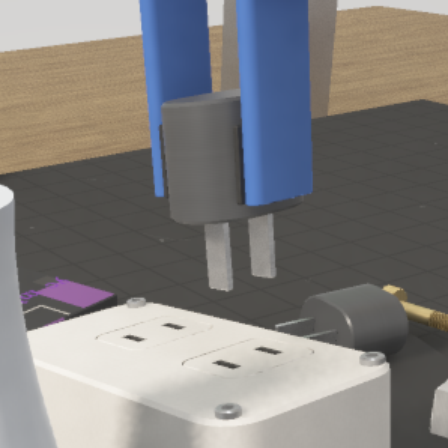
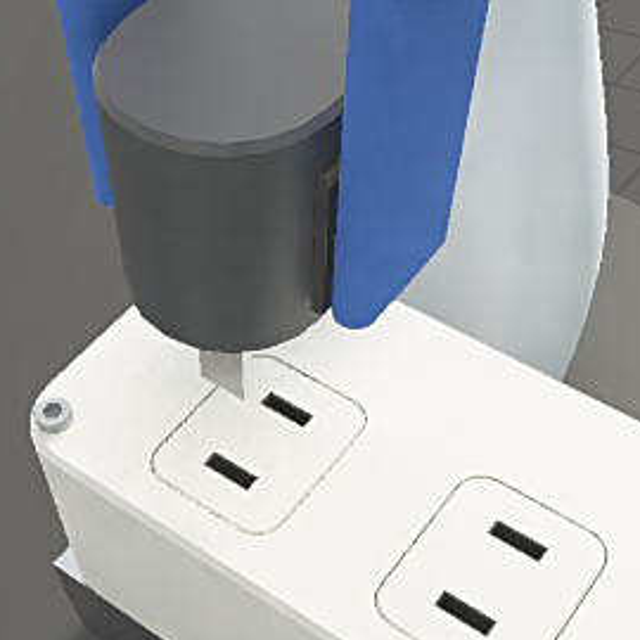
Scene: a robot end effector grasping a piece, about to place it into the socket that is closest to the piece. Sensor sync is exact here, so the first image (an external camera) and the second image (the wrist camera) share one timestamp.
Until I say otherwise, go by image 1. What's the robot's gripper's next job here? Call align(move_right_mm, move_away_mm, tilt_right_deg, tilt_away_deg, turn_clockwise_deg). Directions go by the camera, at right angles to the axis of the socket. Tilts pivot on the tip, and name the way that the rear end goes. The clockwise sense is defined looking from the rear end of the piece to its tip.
align(0.1, -0.1, 1, -1, 1)
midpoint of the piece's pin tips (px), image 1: [242, 282]
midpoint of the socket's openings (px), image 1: [247, 357]
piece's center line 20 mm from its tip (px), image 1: [236, 191]
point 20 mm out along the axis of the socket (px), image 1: [242, 271]
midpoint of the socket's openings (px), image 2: [259, 439]
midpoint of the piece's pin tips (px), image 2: [257, 352]
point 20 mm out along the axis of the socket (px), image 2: [256, 336]
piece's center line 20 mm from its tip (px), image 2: [256, 220]
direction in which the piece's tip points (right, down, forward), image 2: [0.02, 0.48, 0.87]
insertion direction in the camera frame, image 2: [0.04, 0.49, 0.87]
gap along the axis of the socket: 17.4 mm
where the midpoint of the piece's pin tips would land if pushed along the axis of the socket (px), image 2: [260, 440]
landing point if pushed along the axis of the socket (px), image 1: [247, 357]
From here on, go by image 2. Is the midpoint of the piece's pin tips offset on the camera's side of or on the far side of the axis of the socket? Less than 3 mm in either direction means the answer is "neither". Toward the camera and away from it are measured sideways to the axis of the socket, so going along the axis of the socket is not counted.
neither
